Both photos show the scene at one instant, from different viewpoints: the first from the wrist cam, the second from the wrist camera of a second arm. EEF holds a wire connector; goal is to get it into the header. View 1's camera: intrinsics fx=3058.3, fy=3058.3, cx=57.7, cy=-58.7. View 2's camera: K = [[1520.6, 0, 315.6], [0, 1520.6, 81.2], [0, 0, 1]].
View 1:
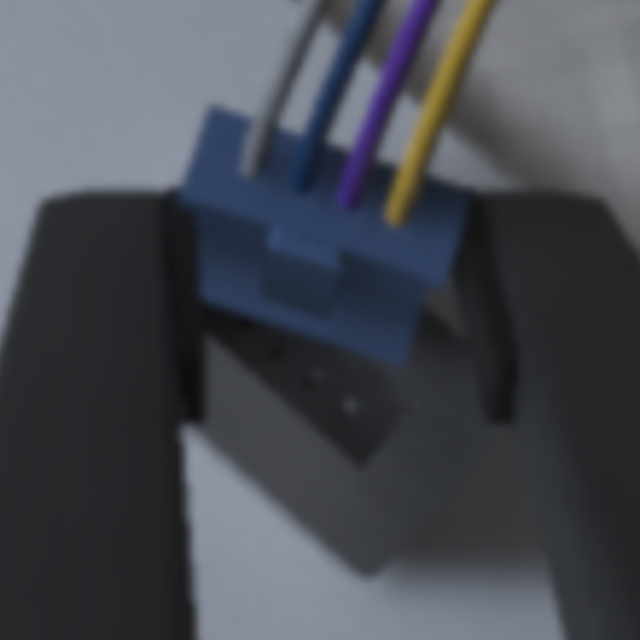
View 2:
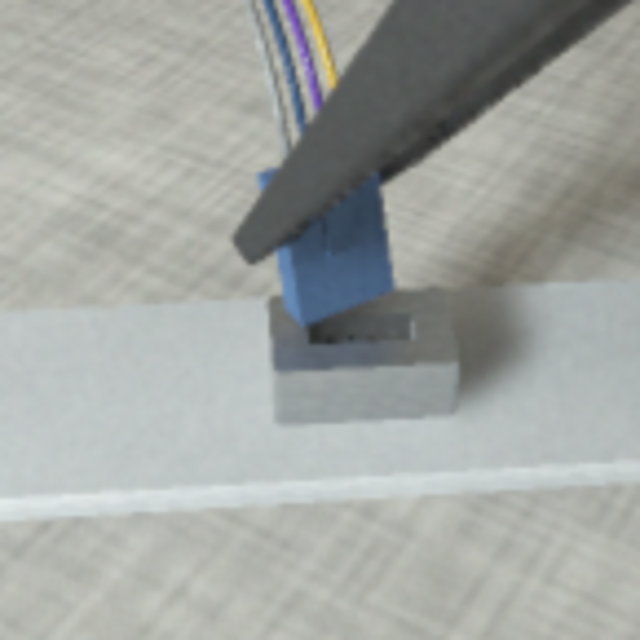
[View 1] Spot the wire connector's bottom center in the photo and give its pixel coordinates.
(305, 293)
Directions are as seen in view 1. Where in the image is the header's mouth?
(301, 359)
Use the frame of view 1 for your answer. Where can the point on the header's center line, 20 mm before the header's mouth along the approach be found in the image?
(323, 335)
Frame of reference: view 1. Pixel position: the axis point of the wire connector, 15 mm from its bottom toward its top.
(318, 228)
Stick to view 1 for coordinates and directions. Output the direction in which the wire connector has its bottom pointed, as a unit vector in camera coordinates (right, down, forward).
[0.02, 0.37, 0.93]
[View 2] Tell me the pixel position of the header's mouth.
(361, 328)
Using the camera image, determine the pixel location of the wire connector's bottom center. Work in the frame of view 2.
(340, 300)
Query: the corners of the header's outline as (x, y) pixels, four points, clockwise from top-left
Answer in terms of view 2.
(306, 318), (411, 312), (417, 339), (309, 344)
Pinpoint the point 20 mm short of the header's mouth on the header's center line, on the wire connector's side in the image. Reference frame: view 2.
(363, 214)
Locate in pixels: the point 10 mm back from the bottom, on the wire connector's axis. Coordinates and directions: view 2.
(331, 241)
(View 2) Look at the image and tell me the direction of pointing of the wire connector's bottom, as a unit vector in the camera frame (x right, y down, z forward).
[0.13, 0.90, 0.42]
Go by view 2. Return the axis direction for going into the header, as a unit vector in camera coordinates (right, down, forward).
[0.00, 0.85, 0.52]
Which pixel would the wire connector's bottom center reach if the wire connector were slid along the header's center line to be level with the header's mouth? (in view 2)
(340, 314)
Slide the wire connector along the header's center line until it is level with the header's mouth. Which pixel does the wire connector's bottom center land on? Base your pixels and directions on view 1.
(303, 296)
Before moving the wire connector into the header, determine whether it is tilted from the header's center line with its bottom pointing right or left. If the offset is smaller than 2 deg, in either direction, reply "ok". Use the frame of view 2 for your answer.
right
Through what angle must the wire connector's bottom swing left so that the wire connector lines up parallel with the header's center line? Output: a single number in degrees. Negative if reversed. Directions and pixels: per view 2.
8
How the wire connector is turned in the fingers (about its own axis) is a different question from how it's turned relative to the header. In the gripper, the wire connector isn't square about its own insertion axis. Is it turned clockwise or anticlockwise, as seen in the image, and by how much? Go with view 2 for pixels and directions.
clockwise, 19°
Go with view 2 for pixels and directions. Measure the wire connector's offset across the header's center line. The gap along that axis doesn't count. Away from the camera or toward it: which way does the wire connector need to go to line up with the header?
toward
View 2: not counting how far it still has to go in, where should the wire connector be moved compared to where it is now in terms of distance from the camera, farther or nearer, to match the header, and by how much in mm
nearer, 2.9 mm
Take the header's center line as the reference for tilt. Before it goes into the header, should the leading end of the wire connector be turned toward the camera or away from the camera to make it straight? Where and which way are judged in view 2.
away
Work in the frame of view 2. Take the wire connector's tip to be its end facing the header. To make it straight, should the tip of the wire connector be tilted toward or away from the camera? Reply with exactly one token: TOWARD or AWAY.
AWAY
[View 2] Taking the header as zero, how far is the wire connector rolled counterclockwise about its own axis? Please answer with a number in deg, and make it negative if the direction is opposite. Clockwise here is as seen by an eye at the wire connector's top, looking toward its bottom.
22
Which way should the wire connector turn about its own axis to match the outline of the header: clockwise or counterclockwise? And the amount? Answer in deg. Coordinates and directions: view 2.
clockwise, 22 deg
